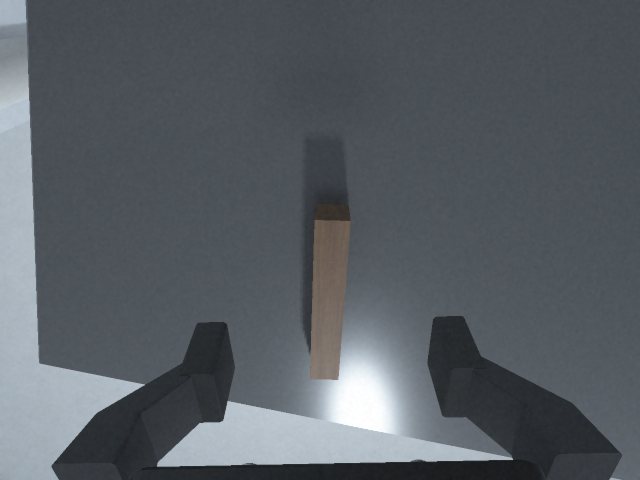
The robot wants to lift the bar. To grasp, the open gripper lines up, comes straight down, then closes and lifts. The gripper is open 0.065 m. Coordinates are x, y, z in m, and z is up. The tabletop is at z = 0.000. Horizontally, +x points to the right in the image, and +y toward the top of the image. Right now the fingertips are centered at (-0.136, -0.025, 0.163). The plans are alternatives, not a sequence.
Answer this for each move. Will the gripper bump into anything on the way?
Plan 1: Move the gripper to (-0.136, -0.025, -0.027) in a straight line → Yes.
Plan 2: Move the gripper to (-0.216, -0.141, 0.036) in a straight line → No.
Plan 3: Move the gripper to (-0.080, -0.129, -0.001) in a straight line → Yes.
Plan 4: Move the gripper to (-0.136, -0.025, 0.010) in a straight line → No.
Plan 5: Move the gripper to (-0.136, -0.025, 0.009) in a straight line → No.
